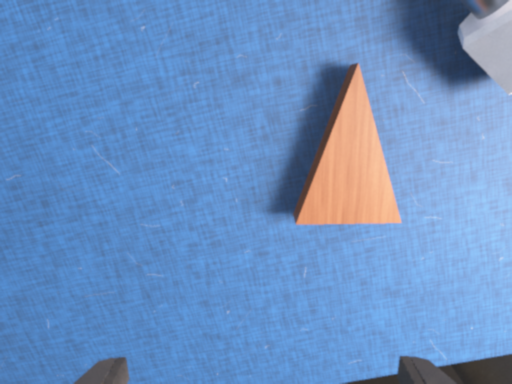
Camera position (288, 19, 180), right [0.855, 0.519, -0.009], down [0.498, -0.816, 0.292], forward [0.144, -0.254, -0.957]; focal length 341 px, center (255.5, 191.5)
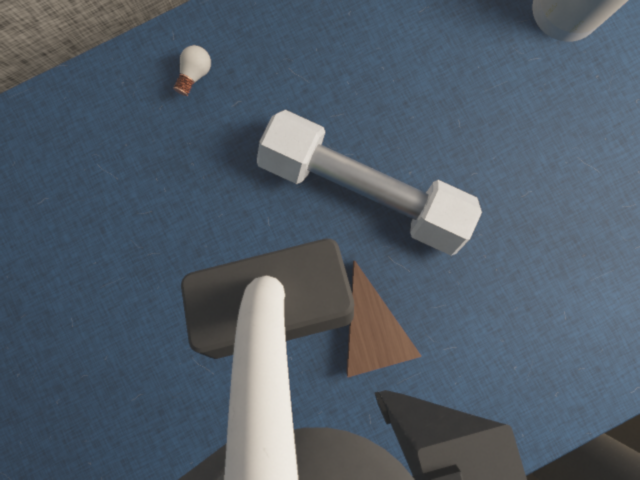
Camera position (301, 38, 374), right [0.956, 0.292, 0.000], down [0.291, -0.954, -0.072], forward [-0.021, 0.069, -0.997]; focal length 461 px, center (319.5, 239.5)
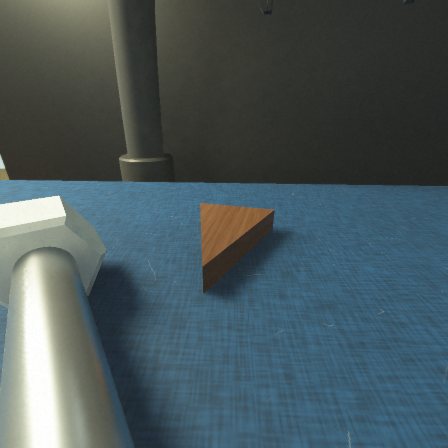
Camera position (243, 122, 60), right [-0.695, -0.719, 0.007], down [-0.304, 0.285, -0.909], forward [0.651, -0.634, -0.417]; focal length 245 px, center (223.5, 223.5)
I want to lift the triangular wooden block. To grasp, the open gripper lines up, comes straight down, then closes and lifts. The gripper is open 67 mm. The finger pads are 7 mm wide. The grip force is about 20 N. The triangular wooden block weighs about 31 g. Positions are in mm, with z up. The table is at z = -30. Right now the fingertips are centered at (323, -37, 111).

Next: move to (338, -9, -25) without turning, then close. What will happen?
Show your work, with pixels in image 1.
Open fingertips: (250, 173) and (359, 172)
Their height above the table: 5 mm
Way in: a finger hits the triangular wooden block at (369, 172).
Answer: A finger hits the triangular wooden block on the way in.

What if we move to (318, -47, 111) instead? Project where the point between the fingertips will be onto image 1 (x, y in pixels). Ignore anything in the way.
(227, 383)

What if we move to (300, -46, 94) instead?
(180, 307)
